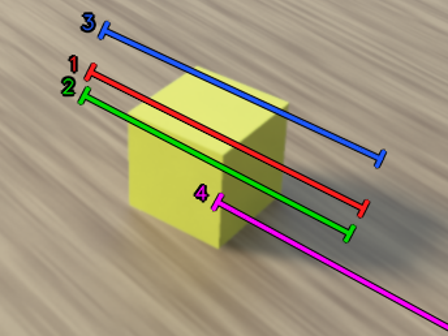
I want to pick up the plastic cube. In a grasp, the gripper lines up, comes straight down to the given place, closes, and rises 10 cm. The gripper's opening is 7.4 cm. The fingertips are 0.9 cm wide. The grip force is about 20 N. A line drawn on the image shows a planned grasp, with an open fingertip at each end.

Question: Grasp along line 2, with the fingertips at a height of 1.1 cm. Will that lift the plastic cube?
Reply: Yes
